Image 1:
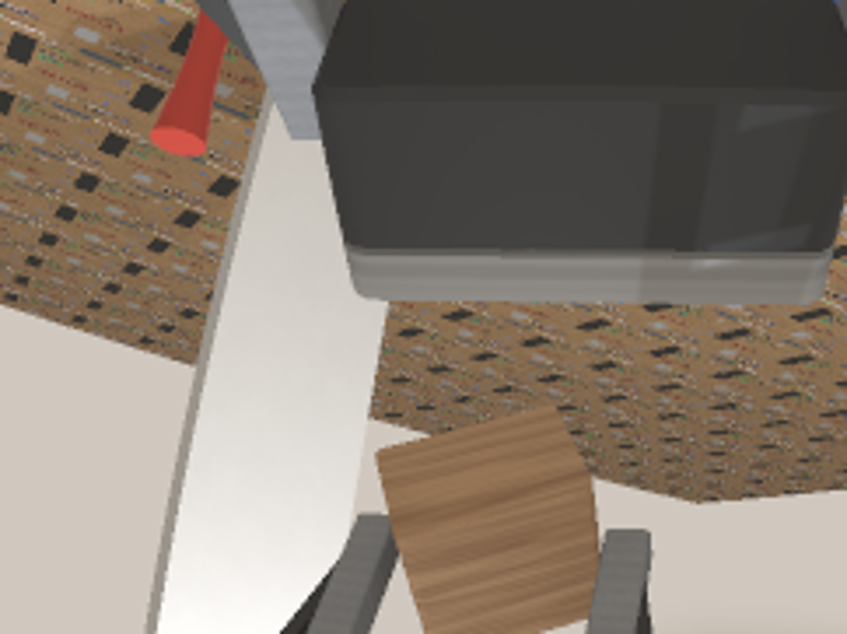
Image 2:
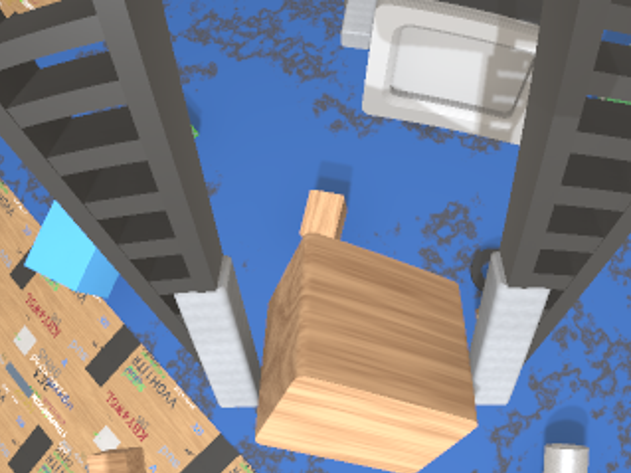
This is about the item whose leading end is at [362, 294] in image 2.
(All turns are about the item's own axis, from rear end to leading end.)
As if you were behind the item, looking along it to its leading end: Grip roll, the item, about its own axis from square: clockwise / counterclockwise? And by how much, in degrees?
Clockwise, 26.5°
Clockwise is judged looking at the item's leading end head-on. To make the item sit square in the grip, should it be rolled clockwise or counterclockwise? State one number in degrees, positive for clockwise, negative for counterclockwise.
+26.5
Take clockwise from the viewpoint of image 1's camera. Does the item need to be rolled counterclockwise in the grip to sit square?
No
